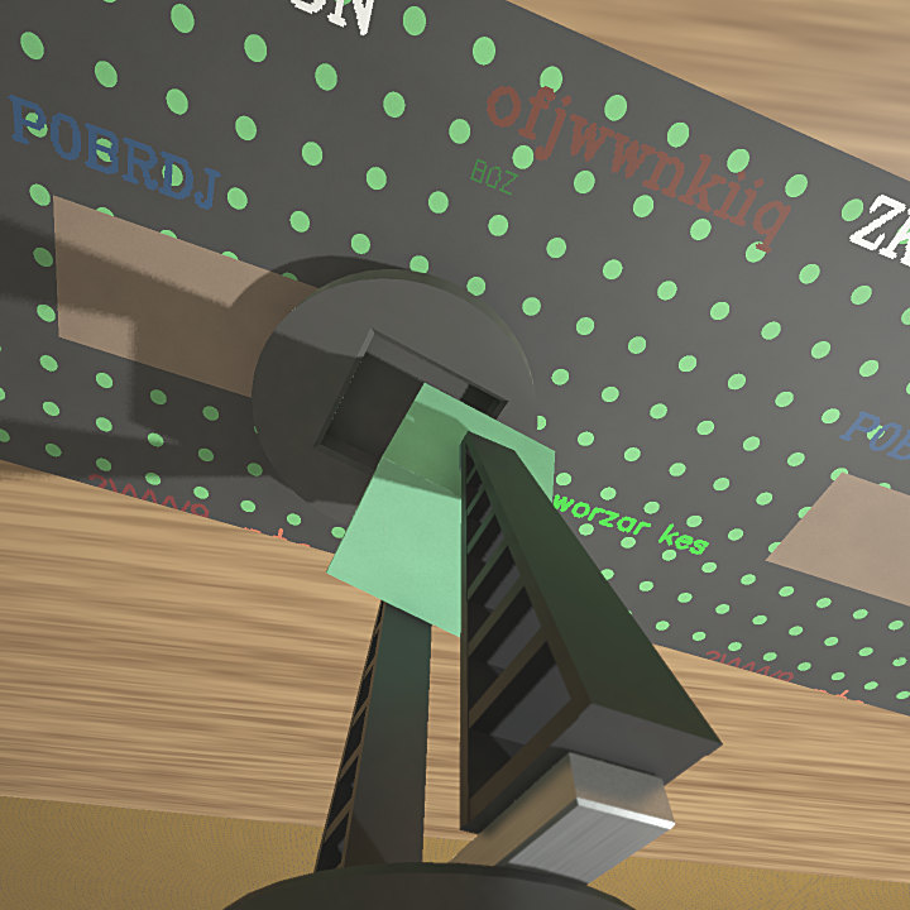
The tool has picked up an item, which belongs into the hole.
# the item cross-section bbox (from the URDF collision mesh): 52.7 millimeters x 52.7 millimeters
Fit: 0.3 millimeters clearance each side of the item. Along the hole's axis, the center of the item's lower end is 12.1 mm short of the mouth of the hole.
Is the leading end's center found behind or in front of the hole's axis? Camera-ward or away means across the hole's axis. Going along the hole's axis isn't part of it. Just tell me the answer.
behind
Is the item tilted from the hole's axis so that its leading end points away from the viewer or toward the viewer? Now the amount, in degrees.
2.2 degrees toward
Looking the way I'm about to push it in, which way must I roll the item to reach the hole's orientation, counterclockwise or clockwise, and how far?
Clockwise, 3.2°.
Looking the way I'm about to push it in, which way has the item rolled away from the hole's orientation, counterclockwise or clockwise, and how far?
Counterclockwise, 3.2°.
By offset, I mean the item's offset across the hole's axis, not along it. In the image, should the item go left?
Yes
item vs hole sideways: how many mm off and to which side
22.2 mm, right
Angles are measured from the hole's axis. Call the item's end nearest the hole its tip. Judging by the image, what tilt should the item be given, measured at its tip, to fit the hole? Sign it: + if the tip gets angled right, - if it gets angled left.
-8.3°
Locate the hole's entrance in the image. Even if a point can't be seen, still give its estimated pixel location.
x=407, y=425
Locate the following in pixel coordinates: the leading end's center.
x=458, y=469
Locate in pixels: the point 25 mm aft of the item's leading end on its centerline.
x=445, y=508
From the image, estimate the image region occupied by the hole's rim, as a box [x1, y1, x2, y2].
[318, 334, 501, 501]
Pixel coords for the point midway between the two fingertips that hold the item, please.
x=446, y=514
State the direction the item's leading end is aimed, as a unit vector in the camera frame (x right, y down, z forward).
[0.19, -0.52, 0.84]
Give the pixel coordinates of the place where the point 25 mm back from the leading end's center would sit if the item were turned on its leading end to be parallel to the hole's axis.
x=456, y=508
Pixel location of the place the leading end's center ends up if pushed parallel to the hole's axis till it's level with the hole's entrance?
x=459, y=453
